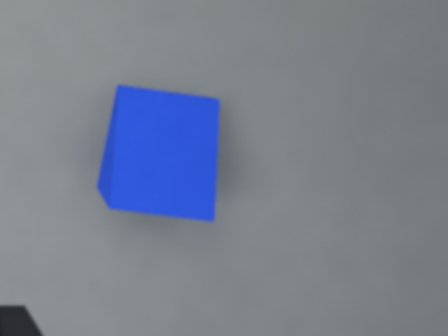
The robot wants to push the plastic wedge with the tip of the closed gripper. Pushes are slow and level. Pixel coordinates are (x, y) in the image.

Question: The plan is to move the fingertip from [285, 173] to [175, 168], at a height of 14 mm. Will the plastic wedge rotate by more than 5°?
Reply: No
